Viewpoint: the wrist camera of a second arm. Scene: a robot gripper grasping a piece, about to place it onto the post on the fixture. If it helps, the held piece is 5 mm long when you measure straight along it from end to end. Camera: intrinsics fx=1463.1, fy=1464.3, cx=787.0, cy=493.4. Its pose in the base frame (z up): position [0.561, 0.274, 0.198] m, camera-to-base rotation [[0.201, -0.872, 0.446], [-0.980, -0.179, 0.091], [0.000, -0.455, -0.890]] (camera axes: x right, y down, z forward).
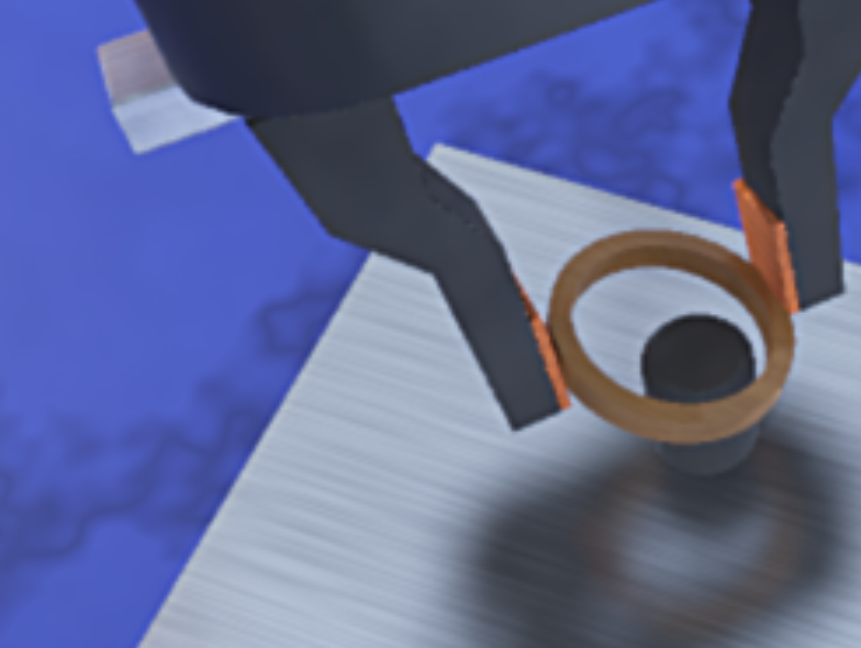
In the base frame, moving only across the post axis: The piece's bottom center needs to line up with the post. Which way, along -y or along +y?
-y
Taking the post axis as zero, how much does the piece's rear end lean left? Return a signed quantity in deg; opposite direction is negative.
-15
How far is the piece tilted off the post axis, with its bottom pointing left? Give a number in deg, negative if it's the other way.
15
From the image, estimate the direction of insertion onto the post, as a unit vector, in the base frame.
[0.00, 0.00, -1.00]
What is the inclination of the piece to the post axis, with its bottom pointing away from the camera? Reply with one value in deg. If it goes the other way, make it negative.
-5
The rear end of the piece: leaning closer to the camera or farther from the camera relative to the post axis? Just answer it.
Farther
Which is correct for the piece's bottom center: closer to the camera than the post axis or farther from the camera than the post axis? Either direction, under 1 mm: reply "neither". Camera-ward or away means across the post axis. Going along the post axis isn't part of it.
Closer
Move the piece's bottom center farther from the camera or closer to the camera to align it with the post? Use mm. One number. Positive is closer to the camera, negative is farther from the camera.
-1.5
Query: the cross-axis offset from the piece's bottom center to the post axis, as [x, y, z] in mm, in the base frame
[2.6, -3.0, 0.0]
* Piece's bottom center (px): x=668, y=343
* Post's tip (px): x=696, y=353
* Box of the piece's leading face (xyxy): [544, 251, 786, 443]
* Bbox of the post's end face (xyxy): [653, 317, 740, 391]
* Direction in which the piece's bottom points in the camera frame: [-0.25, 0.55, 0.80]
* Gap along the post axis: 5.7 mm
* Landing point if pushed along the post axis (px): x=671, y=366
